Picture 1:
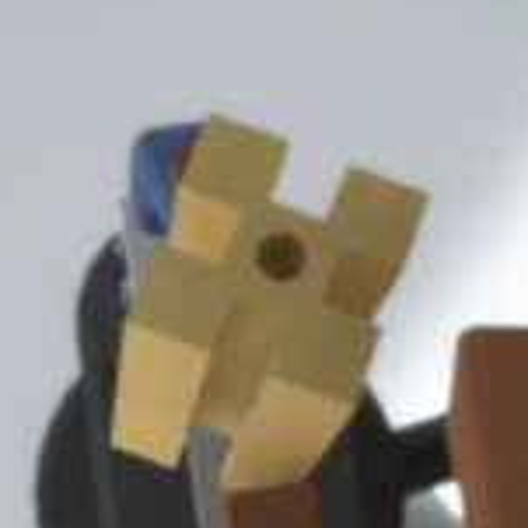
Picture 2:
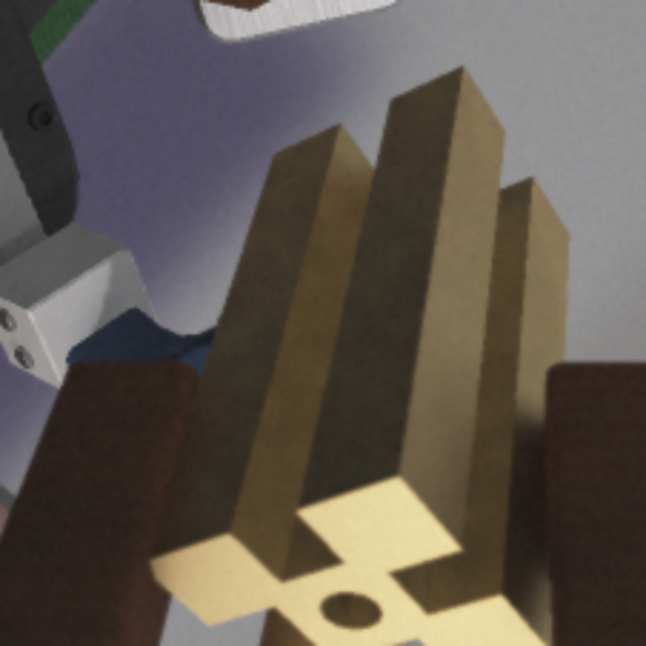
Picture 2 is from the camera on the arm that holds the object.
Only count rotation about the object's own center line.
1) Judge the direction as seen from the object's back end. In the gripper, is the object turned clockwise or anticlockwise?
anticlockwise

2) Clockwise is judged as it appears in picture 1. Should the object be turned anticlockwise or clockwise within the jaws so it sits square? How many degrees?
29° anticlockwise
